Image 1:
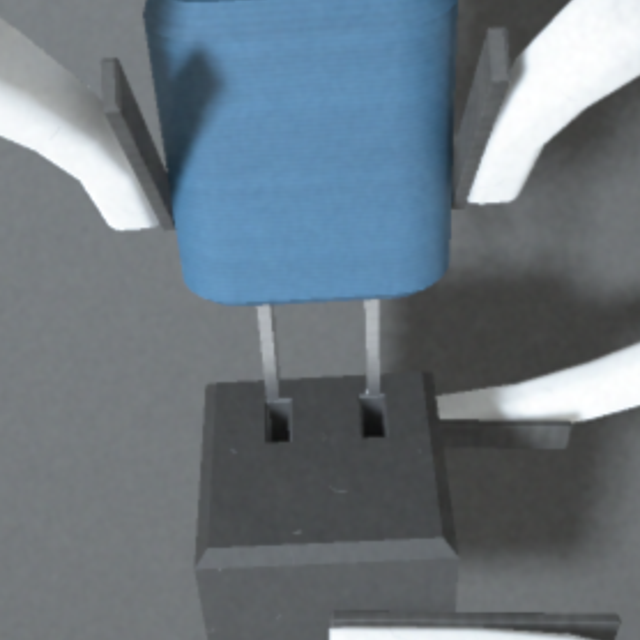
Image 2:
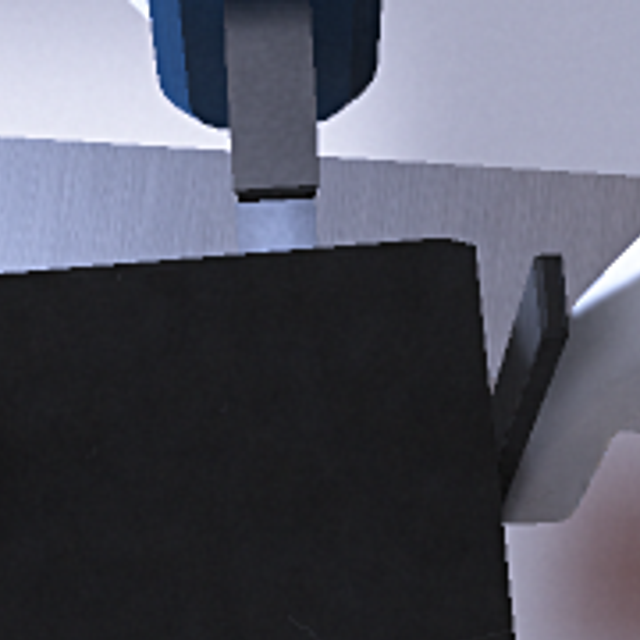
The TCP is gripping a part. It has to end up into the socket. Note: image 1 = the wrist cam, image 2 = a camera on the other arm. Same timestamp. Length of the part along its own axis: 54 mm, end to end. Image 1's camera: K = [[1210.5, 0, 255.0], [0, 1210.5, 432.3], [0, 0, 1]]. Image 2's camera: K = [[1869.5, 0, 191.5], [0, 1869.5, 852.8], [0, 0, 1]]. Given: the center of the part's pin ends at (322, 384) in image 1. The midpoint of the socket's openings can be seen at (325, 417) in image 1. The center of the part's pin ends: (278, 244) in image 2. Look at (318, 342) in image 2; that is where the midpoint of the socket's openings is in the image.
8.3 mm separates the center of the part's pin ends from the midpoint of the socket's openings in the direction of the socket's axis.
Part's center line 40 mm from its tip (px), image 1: (305, 98)
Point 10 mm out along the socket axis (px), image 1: (322, 361)
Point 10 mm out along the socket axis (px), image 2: (308, 220)
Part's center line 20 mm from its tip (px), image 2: (265, 9)
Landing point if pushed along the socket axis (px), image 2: (286, 345)
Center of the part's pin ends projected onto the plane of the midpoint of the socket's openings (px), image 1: (325, 430)
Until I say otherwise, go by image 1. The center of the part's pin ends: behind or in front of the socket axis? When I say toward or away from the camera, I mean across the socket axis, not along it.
In front
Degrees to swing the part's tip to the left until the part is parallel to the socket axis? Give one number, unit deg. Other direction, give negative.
0.0
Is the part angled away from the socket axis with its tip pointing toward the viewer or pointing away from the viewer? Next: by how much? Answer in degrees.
Toward, 1.2°
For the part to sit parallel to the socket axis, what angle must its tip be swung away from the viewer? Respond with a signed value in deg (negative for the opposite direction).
1.2
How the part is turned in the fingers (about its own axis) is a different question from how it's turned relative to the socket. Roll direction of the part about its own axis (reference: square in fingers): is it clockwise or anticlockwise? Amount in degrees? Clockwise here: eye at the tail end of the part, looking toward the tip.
Clockwise, 1.4°
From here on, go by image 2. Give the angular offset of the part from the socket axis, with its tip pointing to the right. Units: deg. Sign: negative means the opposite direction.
-1.2
